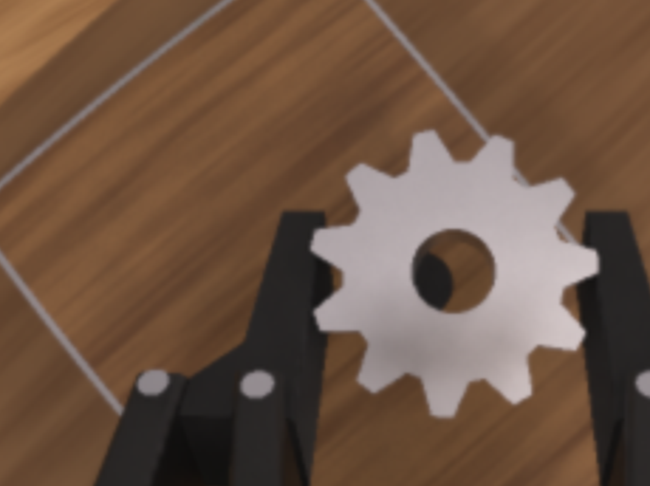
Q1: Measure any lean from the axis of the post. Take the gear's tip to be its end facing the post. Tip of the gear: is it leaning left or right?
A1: Right.

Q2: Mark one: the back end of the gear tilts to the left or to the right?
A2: left

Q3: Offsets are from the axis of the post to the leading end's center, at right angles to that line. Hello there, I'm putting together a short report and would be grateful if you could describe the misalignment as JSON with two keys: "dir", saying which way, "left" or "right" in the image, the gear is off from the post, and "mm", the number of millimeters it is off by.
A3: {"dir": "right", "mm": 4}

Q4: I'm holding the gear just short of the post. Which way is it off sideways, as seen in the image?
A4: Right.

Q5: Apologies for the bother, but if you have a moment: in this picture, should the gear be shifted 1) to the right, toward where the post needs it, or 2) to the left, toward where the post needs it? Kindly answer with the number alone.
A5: 2
